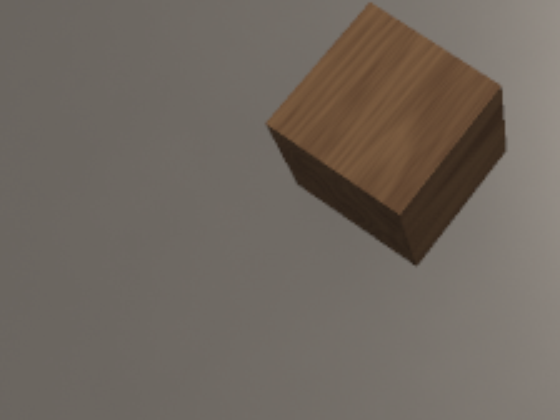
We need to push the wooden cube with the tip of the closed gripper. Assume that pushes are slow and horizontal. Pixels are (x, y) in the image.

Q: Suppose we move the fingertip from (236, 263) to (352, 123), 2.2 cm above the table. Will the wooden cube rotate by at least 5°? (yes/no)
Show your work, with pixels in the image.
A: In the image, it goes mostly up.
The center of mass is at (393, 137). Projected to the push's height, it's at (392, 131).
The push's line passes left of the center of mass.
Pushing up, left of the center of mass, turns it clockwise.
Answer: yes
